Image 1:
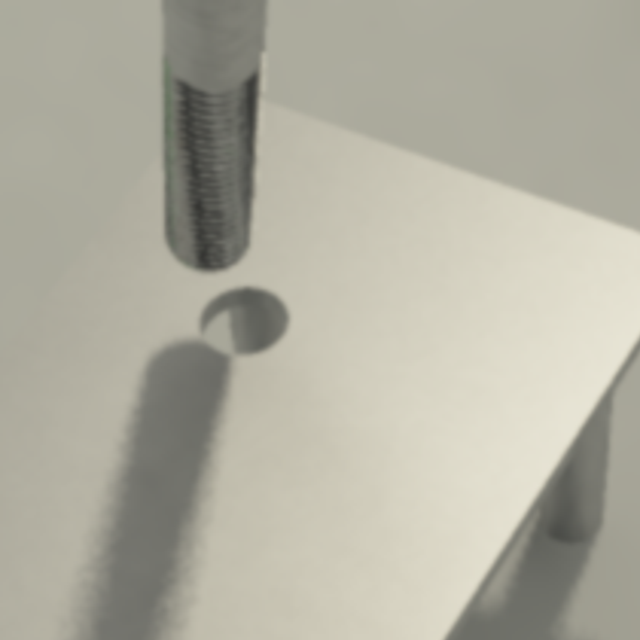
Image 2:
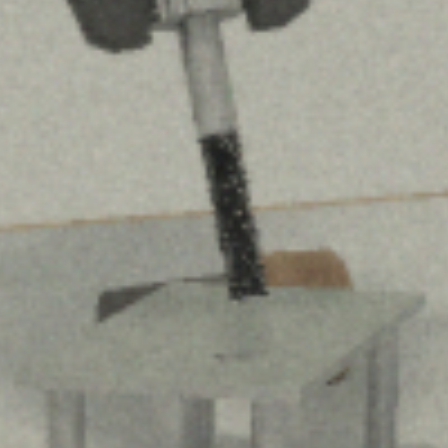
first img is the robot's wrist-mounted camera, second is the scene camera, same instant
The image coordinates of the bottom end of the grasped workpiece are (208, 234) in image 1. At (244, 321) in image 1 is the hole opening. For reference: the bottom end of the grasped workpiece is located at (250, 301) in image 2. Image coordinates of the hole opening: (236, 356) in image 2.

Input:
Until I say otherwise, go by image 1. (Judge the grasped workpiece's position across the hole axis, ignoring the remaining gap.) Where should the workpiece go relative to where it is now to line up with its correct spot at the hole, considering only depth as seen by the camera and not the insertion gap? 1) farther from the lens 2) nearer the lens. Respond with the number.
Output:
2

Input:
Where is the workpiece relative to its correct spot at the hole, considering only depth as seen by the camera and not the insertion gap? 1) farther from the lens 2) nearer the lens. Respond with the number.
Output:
1

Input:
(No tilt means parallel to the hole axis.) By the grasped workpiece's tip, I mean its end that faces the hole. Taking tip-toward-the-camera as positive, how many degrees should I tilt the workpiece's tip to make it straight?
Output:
17 degrees

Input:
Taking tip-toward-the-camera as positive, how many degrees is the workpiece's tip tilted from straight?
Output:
-17 degrees

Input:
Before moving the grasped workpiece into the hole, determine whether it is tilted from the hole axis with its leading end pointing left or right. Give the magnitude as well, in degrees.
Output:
Left, 5°

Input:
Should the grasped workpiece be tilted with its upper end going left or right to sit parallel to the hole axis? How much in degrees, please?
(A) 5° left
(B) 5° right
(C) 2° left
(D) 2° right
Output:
A
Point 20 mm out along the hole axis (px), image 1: (215, 98)
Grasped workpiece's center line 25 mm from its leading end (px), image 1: (214, 20)
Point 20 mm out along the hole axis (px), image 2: (235, 207)
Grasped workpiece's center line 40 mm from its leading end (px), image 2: (194, 5)
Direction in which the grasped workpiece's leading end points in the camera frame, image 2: [0.19, 0.98, -0.03]
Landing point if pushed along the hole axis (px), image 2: (250, 357)
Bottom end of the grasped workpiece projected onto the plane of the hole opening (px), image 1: (219, 311)
